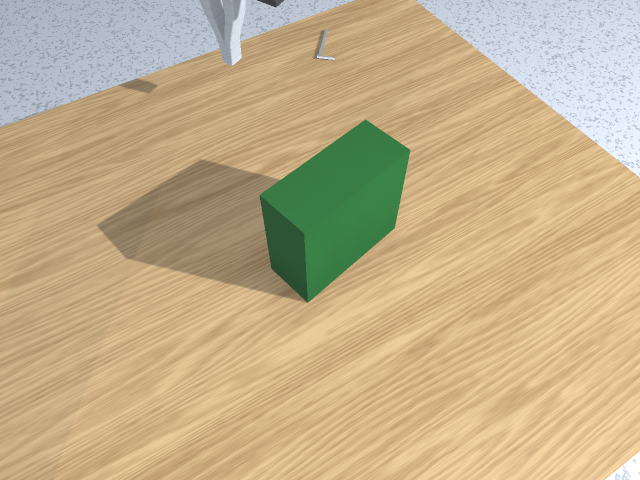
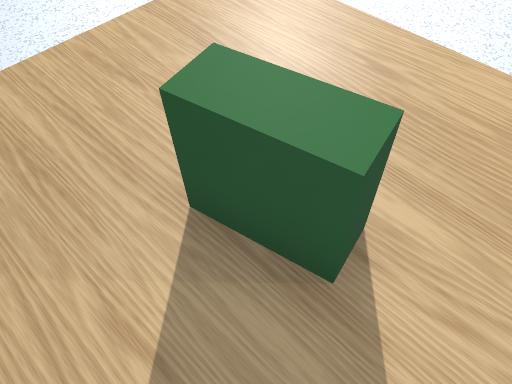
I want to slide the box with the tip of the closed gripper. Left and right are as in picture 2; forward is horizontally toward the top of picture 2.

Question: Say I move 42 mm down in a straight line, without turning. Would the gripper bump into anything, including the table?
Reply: No
